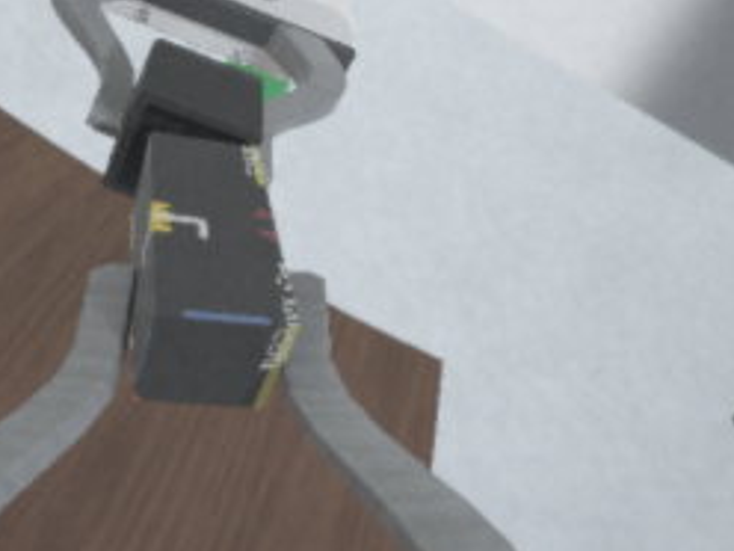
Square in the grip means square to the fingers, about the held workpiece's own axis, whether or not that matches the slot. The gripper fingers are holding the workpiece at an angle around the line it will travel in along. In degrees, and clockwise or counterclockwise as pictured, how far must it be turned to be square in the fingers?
14 degrees, counterclockwise
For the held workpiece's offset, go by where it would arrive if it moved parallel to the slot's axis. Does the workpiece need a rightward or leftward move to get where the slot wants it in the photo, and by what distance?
Leftward, 3.3 mm
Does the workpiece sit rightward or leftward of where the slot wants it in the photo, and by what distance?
Rightward, 3.3 mm
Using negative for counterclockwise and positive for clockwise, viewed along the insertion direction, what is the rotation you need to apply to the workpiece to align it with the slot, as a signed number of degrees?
+8°
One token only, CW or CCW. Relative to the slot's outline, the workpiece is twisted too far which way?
CCW
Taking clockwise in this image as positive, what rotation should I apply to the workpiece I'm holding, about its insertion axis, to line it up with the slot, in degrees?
+8°
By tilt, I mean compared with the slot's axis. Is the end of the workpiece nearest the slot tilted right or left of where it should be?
left
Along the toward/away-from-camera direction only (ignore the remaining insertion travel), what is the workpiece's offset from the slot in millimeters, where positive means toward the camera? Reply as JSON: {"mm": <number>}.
{"mm": 2.3}
